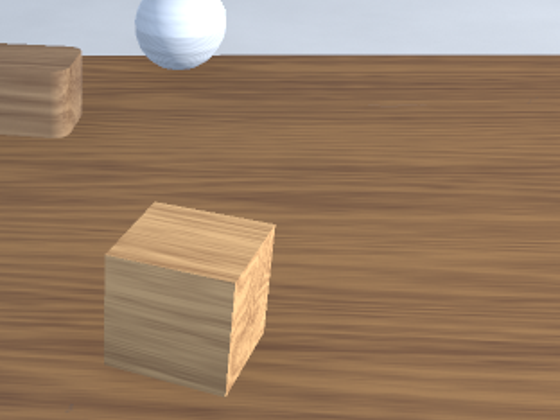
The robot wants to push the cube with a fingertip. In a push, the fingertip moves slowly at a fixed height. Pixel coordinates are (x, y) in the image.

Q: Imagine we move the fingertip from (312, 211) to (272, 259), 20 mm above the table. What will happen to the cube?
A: It slides, and turns clockwise by about 25° (seen from above).
